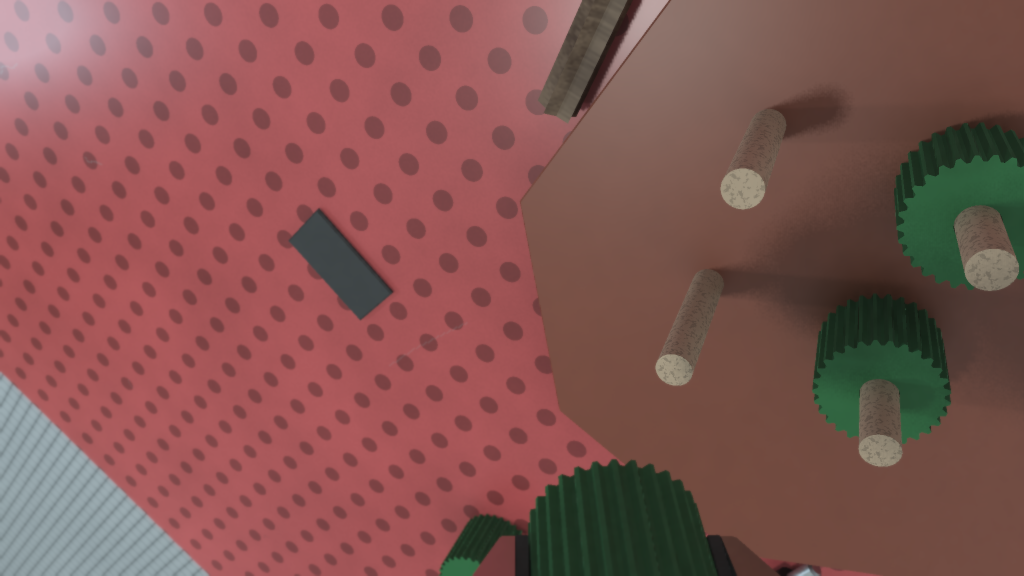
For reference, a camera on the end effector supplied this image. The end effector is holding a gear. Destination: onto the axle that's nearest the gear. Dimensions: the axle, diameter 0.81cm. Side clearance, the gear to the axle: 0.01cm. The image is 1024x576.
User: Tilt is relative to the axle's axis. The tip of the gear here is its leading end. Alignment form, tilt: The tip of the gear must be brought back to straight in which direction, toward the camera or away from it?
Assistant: The tip must be brought back 5° toward the camera.
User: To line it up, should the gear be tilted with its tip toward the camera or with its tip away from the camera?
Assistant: Tilt it 5° with its tip toward the camera.
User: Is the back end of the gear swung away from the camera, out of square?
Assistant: No
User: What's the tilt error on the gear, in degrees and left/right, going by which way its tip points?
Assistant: 22° left
